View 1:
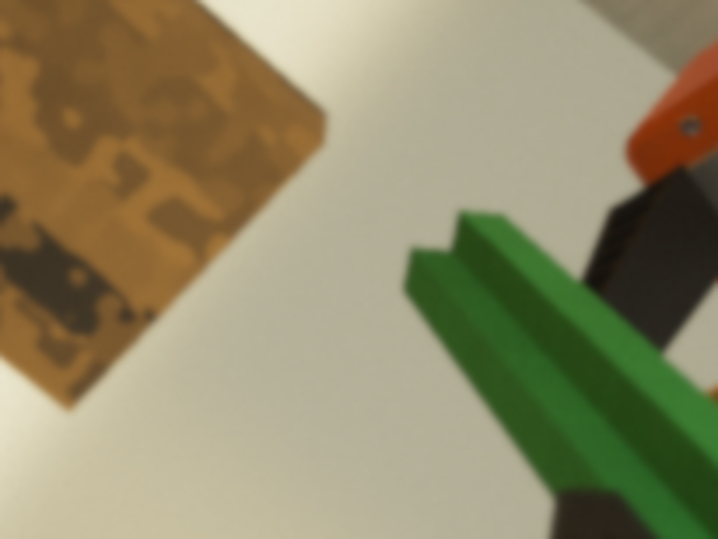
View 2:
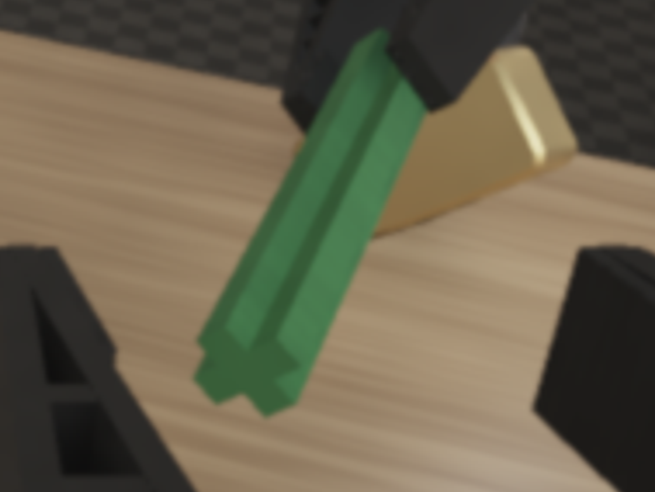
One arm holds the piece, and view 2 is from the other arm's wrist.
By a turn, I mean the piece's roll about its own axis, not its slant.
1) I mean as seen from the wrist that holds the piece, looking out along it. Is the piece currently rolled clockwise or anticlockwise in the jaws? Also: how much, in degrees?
Clockwise, 5.0 degrees
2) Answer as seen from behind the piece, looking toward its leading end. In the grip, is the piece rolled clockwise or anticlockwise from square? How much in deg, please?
Clockwise, 5.0 degrees
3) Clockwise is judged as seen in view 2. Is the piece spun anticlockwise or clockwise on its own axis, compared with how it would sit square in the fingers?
Anticlockwise
